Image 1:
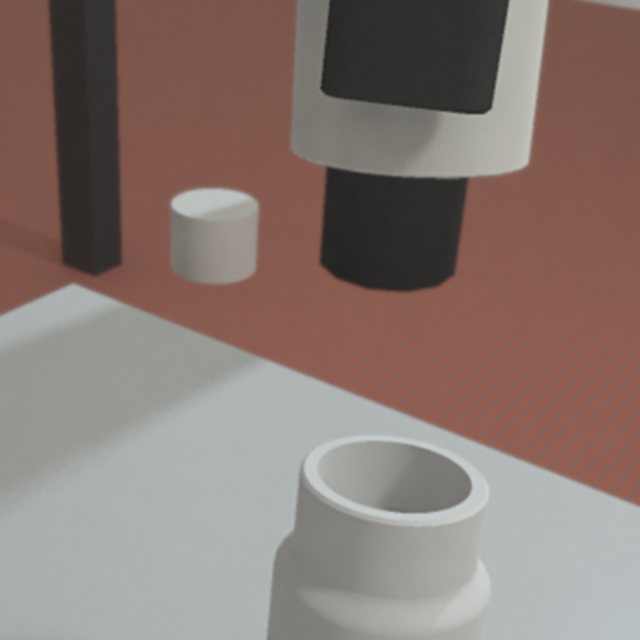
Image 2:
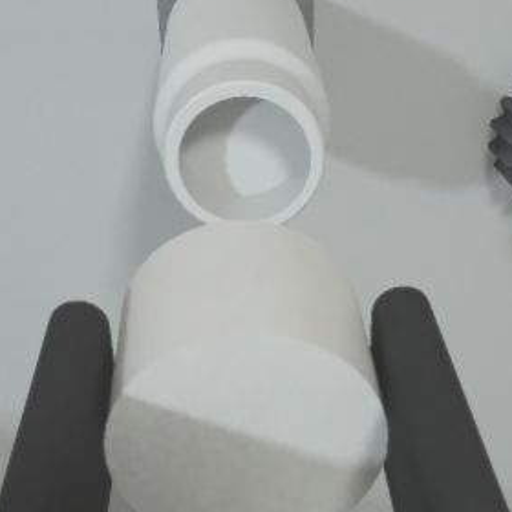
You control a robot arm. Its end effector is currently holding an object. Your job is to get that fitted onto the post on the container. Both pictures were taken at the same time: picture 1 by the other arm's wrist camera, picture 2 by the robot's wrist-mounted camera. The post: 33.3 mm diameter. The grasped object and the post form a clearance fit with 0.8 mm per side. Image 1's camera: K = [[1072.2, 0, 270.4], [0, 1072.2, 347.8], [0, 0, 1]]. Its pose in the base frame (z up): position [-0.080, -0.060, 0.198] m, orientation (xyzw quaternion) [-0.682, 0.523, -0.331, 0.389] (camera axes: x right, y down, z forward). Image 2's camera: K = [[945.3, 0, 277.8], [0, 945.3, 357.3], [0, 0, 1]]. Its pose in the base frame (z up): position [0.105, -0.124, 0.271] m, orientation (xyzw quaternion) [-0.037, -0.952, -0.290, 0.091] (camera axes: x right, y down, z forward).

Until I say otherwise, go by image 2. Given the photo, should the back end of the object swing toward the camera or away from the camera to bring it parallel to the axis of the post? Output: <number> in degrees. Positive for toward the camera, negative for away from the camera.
2.2
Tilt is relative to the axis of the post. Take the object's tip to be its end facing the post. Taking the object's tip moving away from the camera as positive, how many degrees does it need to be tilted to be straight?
2.2°
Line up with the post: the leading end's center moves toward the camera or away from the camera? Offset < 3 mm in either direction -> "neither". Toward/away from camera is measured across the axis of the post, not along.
Toward
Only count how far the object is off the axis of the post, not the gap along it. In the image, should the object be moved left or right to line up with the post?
Right
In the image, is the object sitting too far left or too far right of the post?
Left
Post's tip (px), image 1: [394, 474]
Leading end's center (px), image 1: [408, 154]
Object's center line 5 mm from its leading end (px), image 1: [410, 122]
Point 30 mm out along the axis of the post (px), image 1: [415, 314]
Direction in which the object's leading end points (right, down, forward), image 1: [-0.04, 0.94, 0.35]
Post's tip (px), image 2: [244, 161]
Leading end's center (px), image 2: [241, 325]
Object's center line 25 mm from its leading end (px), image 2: [246, 427]
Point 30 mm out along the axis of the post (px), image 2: [249, 226]
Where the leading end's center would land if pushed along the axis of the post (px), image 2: [234, 183]
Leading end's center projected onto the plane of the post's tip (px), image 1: [370, 464]
